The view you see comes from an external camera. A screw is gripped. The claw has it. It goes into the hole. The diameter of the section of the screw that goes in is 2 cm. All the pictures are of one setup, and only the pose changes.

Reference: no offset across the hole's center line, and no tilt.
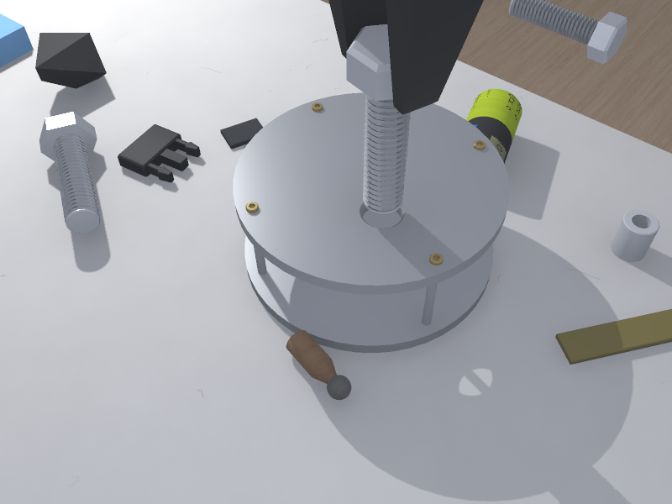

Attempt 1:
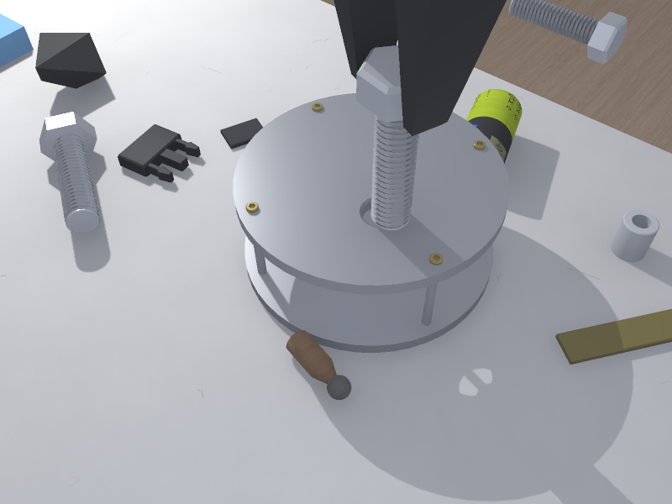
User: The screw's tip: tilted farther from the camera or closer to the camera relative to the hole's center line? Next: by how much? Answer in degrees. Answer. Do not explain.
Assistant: 0°

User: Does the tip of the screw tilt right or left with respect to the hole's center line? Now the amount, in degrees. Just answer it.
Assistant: 0°

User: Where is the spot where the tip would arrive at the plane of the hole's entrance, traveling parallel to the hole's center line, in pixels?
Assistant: [390, 217]

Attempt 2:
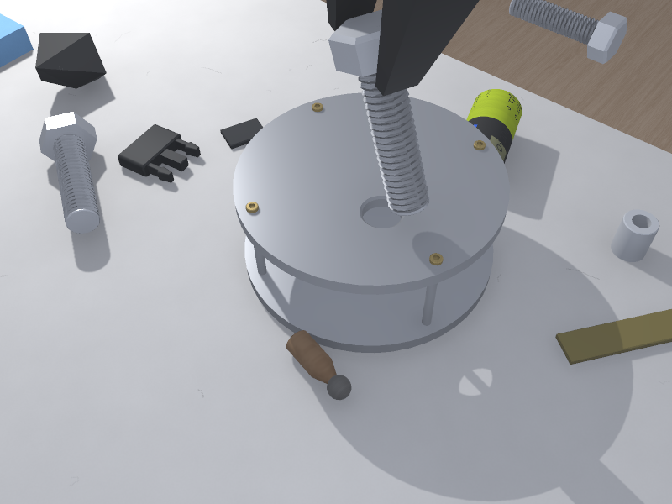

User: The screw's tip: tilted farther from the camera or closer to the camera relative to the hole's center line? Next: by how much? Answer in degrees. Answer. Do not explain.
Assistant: 13° closer

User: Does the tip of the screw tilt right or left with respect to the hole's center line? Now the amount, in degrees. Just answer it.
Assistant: 15° right

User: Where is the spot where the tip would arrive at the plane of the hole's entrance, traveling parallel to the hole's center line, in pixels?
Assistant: [407, 224]

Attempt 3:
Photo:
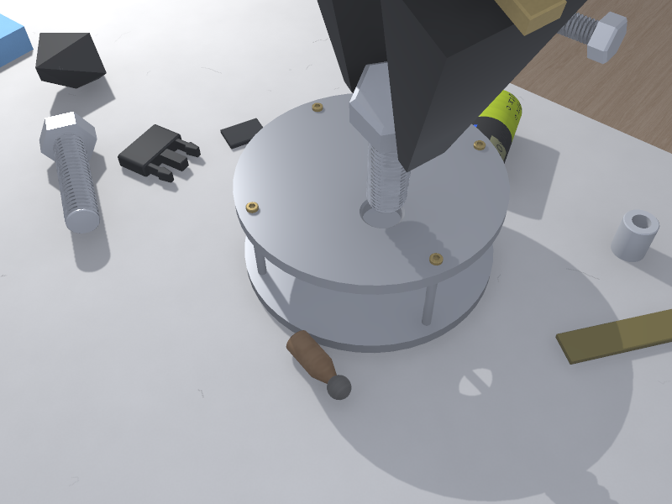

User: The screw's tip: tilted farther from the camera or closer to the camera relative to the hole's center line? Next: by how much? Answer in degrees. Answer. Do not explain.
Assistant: 20° farther

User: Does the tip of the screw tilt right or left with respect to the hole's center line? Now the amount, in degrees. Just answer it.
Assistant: 1° left

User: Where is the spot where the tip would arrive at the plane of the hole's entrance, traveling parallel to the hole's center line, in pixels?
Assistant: [385, 210]
